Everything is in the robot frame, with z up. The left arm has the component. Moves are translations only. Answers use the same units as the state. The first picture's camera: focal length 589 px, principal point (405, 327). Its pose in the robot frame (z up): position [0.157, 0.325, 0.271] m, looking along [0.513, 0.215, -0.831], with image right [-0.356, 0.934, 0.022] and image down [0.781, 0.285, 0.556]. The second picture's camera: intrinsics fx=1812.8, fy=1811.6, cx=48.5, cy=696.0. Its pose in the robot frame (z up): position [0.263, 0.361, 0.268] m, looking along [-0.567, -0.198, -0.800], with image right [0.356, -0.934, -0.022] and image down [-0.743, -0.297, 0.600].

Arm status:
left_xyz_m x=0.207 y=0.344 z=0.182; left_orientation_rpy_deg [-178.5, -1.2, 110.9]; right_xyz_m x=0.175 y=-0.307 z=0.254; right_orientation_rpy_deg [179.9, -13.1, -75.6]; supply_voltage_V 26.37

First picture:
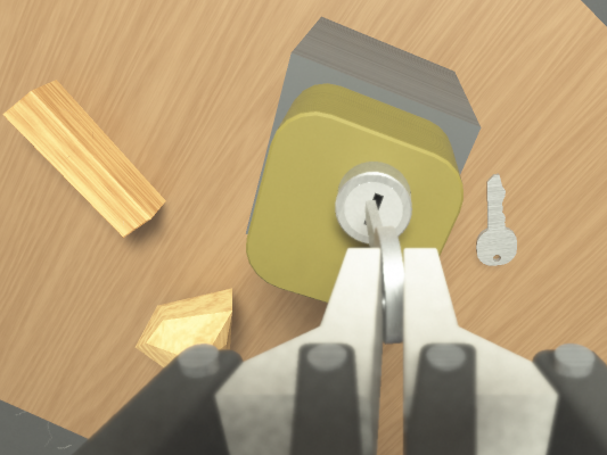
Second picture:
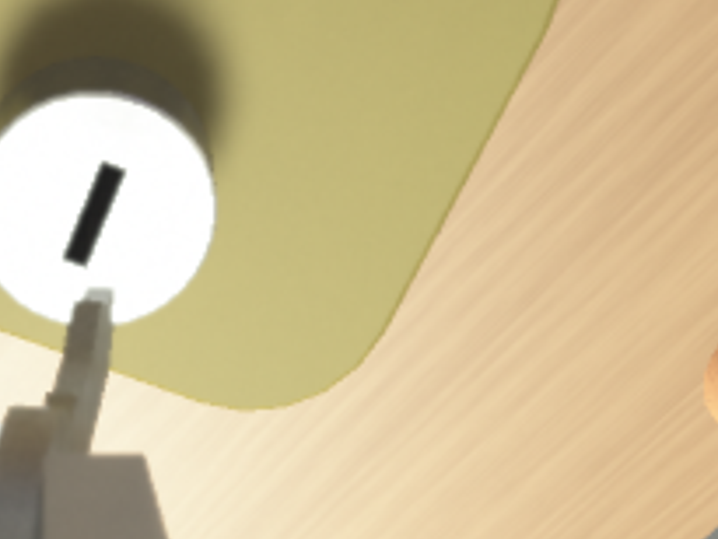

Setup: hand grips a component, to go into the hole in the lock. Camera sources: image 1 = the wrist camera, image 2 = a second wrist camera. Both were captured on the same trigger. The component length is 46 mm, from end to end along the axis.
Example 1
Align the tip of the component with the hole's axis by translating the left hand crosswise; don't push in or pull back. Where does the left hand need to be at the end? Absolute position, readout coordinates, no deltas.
x=0.210 y=0.346 z=0.182
